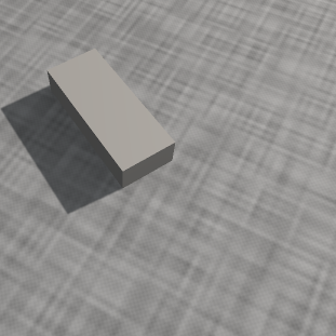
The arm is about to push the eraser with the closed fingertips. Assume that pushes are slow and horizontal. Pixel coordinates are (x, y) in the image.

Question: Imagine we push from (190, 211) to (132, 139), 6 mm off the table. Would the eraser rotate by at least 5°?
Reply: No.
